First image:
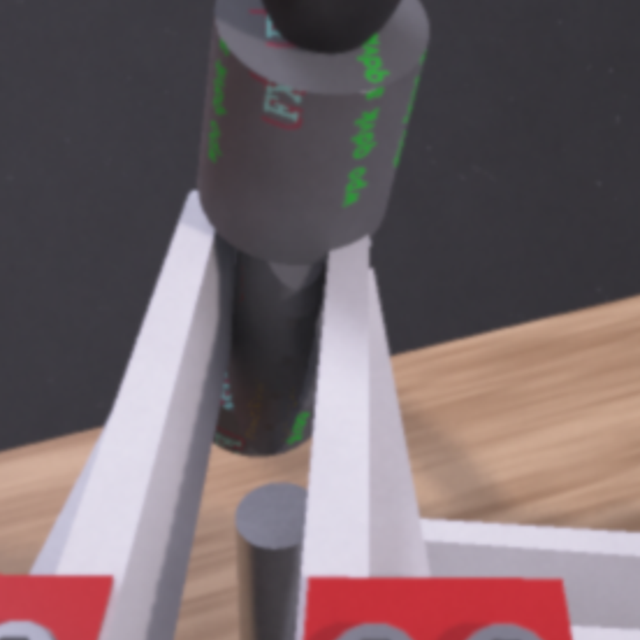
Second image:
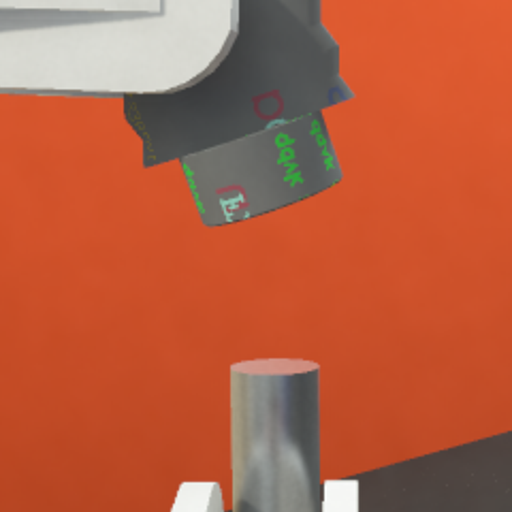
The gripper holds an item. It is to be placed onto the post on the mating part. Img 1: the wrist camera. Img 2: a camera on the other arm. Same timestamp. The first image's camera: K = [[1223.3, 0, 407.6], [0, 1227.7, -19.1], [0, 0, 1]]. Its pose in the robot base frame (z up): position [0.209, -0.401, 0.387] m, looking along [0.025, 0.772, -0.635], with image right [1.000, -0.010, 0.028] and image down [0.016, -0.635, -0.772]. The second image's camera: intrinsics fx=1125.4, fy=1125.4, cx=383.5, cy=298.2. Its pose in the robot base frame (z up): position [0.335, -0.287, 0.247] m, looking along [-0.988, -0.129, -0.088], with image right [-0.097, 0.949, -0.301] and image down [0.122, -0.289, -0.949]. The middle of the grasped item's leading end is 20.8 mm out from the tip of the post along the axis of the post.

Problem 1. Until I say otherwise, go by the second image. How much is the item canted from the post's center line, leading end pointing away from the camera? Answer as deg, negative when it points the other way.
+5

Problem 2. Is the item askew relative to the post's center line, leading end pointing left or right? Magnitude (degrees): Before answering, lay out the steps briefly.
Leading end at [273, 201]
10 mm back along its center line: [246, 125]
If it were straight, that would be at [272, 121]
The difference has a component of 26.1 px left
At about 8.06 px/mm, that's 26.1 / 8.06 = 3.2 mm
Its tail end leans asin(3.2 / 10) = 19° that way, so its leading end points right
Answer: 19° right

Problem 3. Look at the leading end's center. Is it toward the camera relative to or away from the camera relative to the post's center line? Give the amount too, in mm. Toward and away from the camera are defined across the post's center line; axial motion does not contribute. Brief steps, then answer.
The second image: leading end at [273, 201], post at [275, 366]
The first image: leading end at [257, 388], post at [277, 514]
Let g be the gap along the axis, d the offset away from the second image's camera, and s the offset to the right in the second image
s ≈ 0.1 mm
In the second image it looks 20.8 mm out along the axis: 0.98 g + 0.18 d = 20.8
In the first image it looks -2.2 mm across the axis (right is positive): -1.0 d - 0.1 s = -2.2
Solving: g = 20.8 mm, d = 2.2 mm
Answer: 2.2 mm away
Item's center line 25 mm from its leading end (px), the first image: [279, 265]
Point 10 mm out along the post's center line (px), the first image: [276, 454]
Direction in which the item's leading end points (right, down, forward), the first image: [-0.17, 0.76, 0.63]
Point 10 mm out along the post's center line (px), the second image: [274, 288]
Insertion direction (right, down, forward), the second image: [0.00, 0.99, 0.12]
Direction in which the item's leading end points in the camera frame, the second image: [0.31, 0.92, 0.23]
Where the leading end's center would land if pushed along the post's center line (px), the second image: [275, 363]
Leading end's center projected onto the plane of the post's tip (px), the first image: [261, 516]

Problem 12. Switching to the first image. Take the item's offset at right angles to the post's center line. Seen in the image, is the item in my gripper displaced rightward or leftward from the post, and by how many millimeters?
Leftward, 2.2 mm

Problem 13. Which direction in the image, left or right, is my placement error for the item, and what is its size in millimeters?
Left, 2.2 mm
